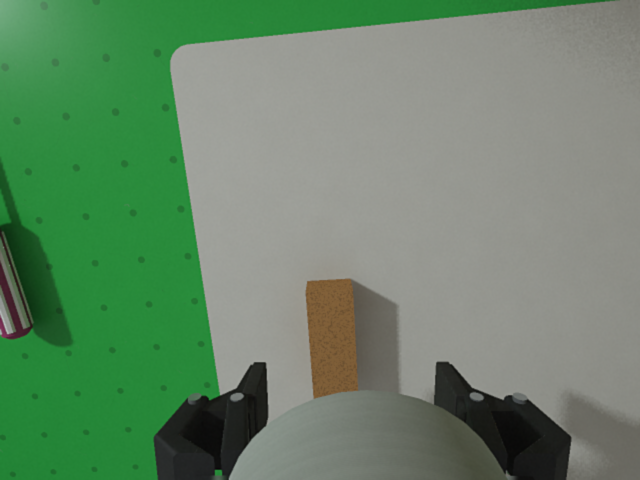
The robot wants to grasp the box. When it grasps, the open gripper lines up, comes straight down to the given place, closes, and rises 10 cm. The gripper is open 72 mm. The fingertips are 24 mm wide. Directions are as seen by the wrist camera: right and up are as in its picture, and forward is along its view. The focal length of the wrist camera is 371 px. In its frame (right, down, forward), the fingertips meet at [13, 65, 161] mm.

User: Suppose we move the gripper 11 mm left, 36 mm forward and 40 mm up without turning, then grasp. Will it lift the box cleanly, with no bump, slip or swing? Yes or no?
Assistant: No
